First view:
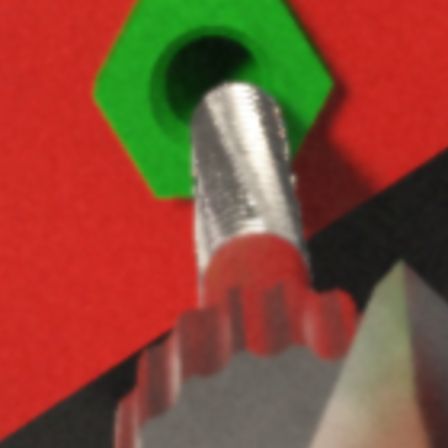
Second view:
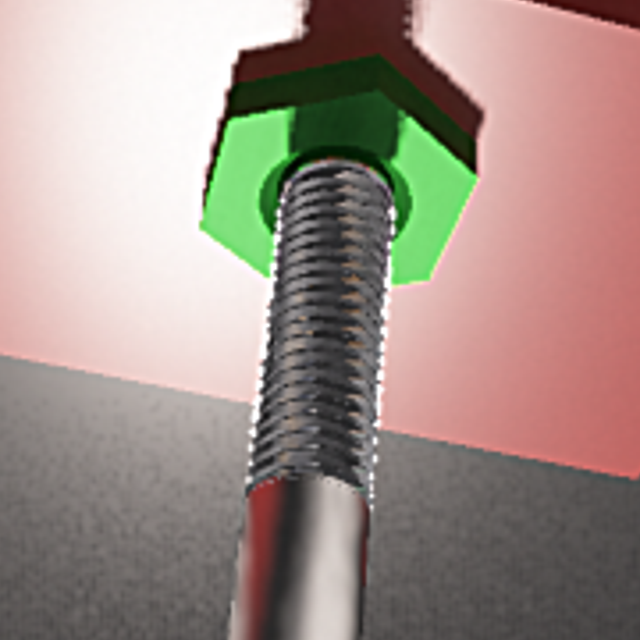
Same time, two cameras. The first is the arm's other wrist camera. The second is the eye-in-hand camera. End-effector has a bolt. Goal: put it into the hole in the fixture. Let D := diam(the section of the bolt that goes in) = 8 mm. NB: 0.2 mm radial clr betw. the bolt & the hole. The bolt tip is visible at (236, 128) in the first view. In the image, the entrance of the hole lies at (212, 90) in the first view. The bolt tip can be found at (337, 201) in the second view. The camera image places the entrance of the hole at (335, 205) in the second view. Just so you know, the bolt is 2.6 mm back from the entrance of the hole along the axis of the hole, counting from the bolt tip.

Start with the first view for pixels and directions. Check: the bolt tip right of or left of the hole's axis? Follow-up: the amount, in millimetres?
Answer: Right, 2.0 mm

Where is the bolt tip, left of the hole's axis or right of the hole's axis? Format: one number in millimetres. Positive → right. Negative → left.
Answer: 2.0

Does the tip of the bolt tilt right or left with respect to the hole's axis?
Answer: Left

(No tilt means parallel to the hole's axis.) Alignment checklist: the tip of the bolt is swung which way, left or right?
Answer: left

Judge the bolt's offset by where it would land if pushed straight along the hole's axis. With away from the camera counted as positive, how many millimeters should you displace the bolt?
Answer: -2.1 mm

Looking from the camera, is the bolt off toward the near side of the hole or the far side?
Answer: Far side

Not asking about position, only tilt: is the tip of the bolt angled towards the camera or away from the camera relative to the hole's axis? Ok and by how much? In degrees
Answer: Away, 1°

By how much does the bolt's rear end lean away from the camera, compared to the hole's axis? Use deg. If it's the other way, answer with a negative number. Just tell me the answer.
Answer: -1
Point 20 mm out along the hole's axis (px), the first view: (211, 205)
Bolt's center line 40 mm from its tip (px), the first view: (269, 403)
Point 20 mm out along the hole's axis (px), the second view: (326, 430)
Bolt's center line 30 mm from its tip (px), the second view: (301, 564)
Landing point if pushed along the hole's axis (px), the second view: (338, 173)
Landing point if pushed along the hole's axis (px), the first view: (236, 114)

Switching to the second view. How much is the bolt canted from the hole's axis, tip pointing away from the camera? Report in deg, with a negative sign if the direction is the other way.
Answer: 1

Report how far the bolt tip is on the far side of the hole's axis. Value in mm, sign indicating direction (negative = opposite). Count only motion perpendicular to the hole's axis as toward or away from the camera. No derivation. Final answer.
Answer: -2.9

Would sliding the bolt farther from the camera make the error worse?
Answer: No

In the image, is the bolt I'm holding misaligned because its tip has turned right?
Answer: Yes

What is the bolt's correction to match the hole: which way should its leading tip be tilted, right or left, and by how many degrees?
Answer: Left, 3 degrees
